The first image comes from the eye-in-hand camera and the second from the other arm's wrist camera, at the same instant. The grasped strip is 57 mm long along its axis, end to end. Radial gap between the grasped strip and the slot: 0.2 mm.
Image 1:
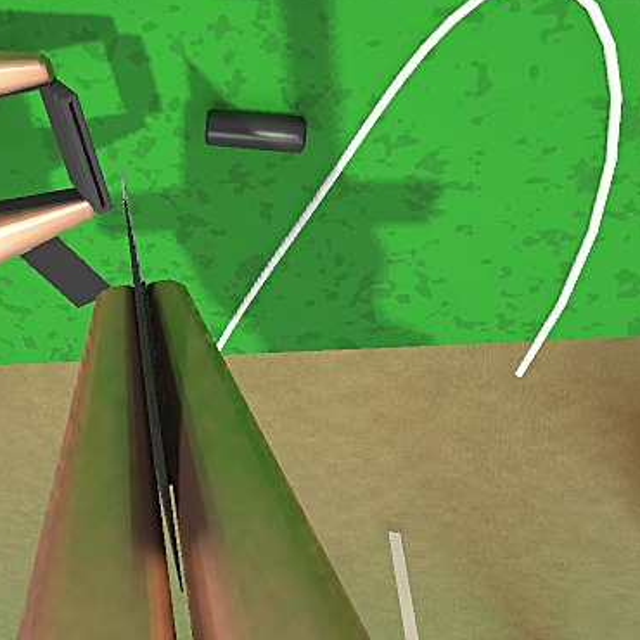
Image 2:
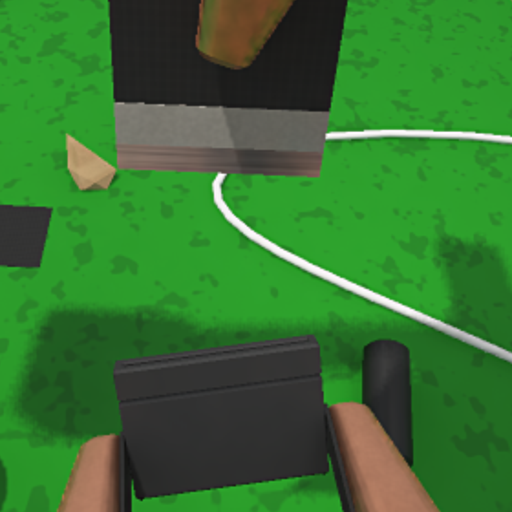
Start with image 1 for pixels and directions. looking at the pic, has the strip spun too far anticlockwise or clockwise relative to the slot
clockwise

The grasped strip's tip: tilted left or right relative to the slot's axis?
Right

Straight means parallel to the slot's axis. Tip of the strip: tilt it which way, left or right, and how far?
18° to the left

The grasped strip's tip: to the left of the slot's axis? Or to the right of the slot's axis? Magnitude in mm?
1.0 mm left

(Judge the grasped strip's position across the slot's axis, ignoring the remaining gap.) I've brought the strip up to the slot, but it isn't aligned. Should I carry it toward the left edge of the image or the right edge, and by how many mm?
The right edge, 1.0 mm

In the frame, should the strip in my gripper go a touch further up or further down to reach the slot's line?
up

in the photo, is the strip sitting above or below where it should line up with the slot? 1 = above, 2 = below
2

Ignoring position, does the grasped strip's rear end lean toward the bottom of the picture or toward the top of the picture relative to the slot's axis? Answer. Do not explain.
Down

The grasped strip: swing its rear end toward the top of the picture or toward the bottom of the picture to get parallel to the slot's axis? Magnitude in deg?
13 degrees up
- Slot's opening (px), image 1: (88, 157)
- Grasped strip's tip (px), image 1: (131, 224)
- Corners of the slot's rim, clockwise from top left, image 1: (69, 104), (73, 103), (106, 205), (102, 206)
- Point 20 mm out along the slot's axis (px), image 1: (120, 188)
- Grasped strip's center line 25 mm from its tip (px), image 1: (143, 323)
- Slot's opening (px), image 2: (215, 352)
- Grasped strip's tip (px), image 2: (218, 172)
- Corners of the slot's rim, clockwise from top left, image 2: (126, 362), (304, 338), (305, 341), (125, 365)
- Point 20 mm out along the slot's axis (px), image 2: (199, 229)
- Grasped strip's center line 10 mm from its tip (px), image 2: (222, 106)
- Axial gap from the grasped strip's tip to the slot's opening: 28.4 mm
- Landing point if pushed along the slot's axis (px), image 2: (240, 355)
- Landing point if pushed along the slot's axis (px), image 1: (84, 173)
